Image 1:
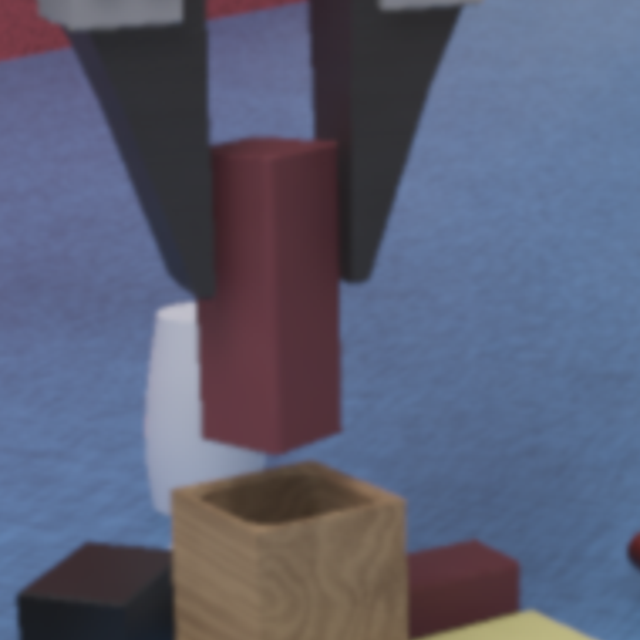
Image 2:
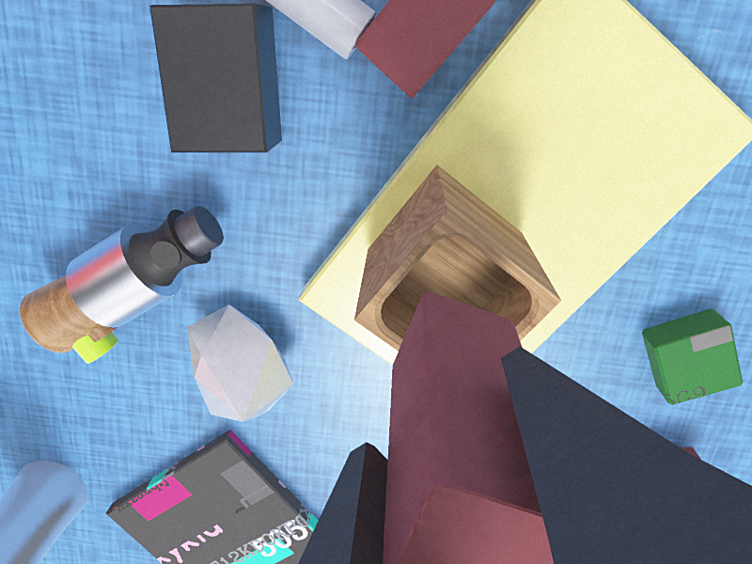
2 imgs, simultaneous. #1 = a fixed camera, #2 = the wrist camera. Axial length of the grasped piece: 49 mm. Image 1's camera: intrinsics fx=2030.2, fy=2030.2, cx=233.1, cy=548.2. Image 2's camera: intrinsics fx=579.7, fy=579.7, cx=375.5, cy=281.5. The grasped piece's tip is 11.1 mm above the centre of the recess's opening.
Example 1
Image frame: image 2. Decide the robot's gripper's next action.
Twist the grasped piece 18 deg clockwise, as seen from its rear end. Then slide it straight in.
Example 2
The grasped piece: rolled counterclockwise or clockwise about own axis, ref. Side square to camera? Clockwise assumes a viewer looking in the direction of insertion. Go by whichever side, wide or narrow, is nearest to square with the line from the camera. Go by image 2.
clockwise
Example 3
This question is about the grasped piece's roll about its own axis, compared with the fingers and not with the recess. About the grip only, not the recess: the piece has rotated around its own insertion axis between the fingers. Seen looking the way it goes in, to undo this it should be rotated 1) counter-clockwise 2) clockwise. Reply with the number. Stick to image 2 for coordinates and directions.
2
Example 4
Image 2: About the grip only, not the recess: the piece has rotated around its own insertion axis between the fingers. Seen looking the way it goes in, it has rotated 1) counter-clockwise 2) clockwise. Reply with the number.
1
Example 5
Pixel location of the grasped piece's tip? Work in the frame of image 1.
(272, 435)
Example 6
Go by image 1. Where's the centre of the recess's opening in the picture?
(286, 494)
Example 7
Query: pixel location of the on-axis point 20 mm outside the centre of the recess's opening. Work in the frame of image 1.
(282, 382)
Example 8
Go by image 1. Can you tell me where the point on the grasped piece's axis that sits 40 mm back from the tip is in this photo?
(264, 202)
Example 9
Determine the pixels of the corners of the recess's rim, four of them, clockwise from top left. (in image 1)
(188, 489), (308, 464), (386, 498), (261, 526)
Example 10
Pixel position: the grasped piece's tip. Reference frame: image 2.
(452, 346)
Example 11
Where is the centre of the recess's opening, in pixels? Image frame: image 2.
(455, 310)
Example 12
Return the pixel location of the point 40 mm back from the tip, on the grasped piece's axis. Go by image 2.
(474, 504)
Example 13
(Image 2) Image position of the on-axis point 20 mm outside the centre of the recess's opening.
(464, 360)
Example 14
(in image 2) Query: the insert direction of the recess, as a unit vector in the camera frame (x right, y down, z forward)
[0.05, -0.39, 0.92]
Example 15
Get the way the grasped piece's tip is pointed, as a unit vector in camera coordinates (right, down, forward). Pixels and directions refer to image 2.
[0.05, -0.39, 0.92]
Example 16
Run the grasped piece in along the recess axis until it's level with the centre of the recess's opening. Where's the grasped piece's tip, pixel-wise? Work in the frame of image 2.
(448, 319)
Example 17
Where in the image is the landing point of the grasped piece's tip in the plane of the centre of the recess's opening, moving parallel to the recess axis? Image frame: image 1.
(273, 497)
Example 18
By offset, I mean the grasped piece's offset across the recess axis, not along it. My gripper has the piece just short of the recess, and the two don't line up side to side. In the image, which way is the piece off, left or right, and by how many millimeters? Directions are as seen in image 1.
Left, 2.1 mm
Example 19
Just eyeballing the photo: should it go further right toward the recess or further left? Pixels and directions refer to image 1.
It should go further right.
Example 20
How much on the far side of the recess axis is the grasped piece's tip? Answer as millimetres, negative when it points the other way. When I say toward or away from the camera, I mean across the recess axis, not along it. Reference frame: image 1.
-1.5
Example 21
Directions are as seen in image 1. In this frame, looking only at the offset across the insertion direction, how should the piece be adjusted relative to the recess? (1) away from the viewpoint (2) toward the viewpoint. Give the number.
1
